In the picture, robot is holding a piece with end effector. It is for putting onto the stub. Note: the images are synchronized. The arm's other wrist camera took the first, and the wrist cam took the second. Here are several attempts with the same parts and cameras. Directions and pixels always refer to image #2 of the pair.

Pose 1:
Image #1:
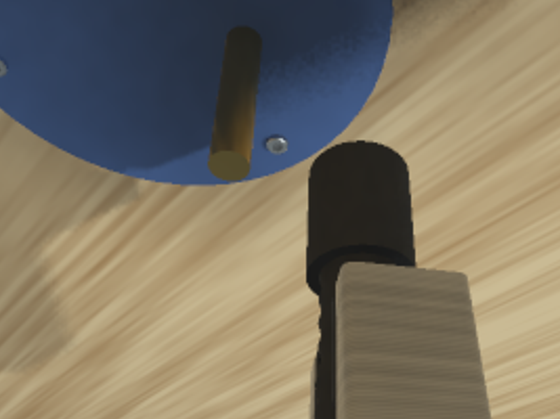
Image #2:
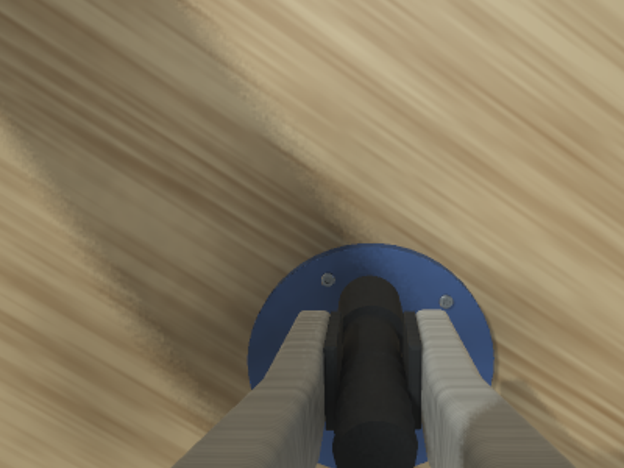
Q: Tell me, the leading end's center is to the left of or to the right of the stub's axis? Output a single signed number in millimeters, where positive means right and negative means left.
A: -1.6
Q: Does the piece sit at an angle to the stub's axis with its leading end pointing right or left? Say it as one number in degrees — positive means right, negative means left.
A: -1

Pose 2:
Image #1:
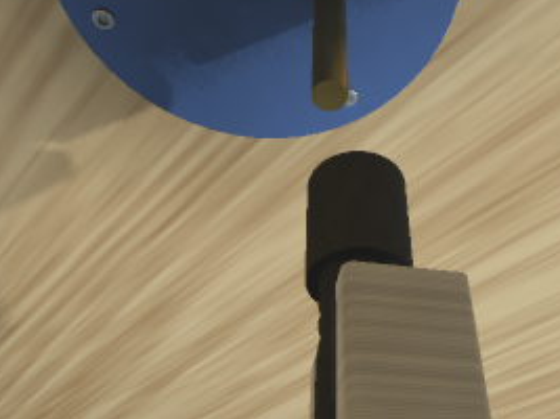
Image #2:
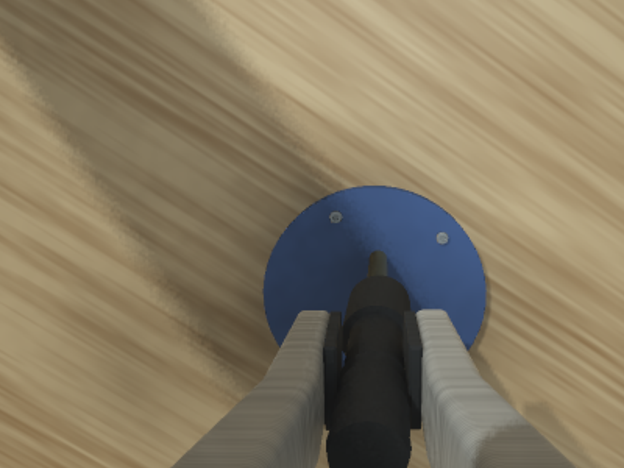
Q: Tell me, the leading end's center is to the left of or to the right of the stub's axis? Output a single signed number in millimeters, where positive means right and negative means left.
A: 0.7
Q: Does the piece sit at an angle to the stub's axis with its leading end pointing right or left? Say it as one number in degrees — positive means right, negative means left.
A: 1
